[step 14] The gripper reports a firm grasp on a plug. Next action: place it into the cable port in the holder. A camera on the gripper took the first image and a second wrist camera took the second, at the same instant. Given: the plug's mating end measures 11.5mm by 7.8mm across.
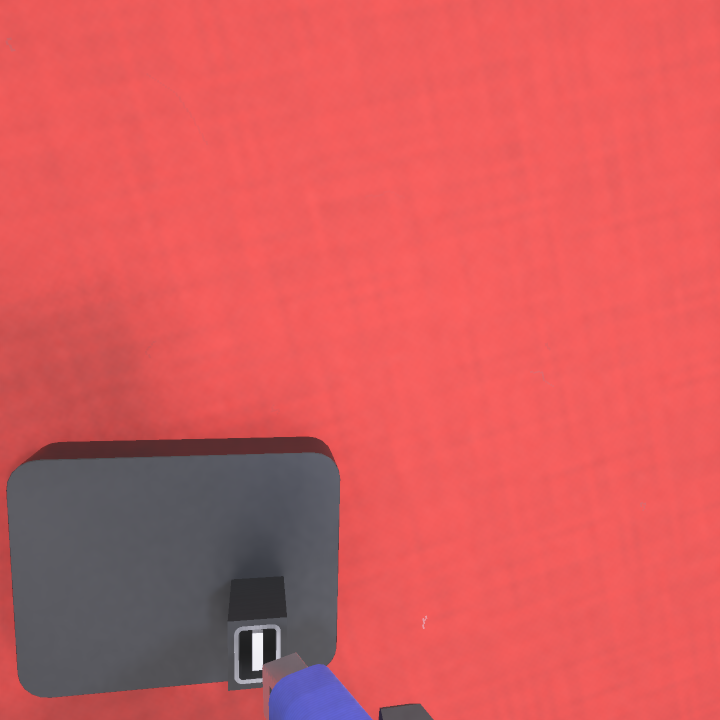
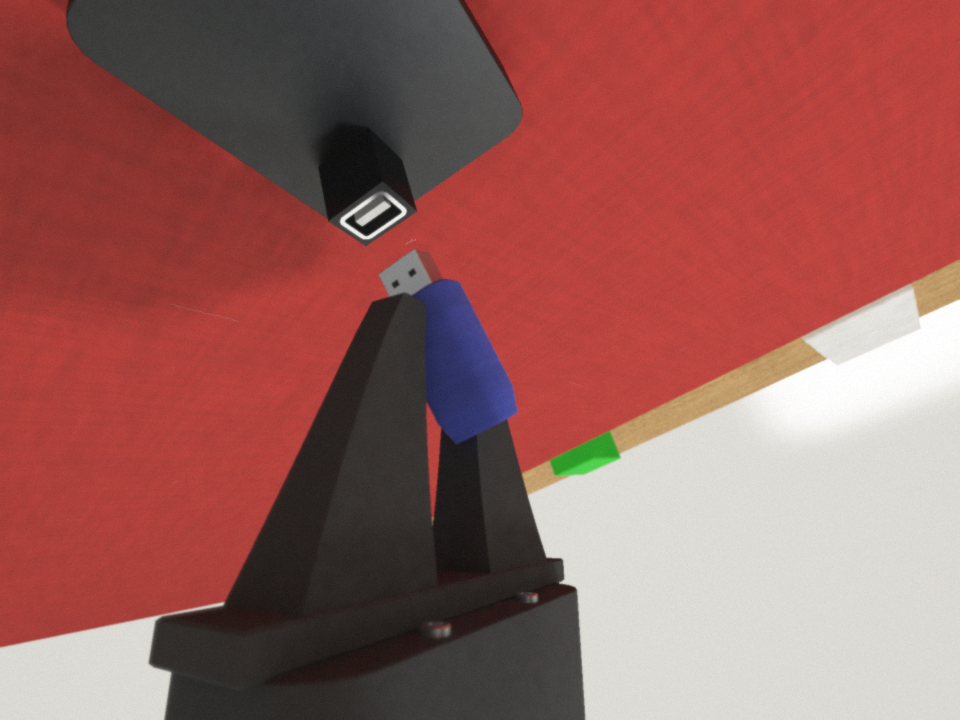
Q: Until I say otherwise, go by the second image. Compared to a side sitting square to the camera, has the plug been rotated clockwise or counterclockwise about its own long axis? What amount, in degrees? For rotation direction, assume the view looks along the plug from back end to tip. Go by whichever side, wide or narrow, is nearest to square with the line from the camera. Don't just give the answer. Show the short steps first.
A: Across its tip, its midline runs from (385, 275) to (422, 249)
Square to the camera, that would run from (382, 273) to (425, 252)
So it's rolled about 25° counterclockwise
=> counterclockwise, 25°

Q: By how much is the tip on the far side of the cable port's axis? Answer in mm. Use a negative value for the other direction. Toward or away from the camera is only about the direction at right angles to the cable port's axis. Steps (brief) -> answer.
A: The second image: tip at (404, 262), cable port at (373, 216)
The first image: tip at (280, 683), cable port at (257, 654)
Let g be the gap along the axis, d the offset away from the second image's camera, and s the offset to the right in the second image
s ≈ 4.3 mm
In the second image it looks 11.6 mm out along the axis: 0.72 g + 0.69 d - 0.02 s = 11.6
In the first image it looks 4.6 mm across the axis (right is positive): 0.86 d + 0.5 s = 4.6
Solving: g = 13.5 mm, d = 2.8 mm
=> 2.8

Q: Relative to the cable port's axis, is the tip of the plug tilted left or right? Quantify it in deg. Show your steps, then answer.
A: Tip at (404, 262)
30 mm back along its center line: (460, 375)
If it were straight, that would be at (433, 374)
The difference has a component of 28.5 px right
At about 4.54 px/mm, that's 28.5 / 4.54 = 6.3 mm
Its back end leans asin(6.3 / 30) = 12° that way, so its tip points left
=> left, 12°

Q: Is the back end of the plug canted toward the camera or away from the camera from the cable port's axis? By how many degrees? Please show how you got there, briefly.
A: If it were straight, the plug would be seen about 52° from end-on
It's seen about 71° from end-on
Its back end leans 71 - 52 = 19° away from the camera, so its tip points toward the camera
=> away, 19°
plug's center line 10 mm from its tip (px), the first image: (301, 713)
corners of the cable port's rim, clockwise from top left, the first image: (238, 630), (276, 627), (276, 676), (238, 680)
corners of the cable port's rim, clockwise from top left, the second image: (342, 221), (381, 193), (403, 211), (366, 237)
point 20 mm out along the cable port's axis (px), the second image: (389, 282)
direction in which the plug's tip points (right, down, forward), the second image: [-0.45, -0.89, 0.10]
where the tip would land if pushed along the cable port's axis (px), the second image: (393, 220)
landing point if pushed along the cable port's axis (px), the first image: (278, 643)
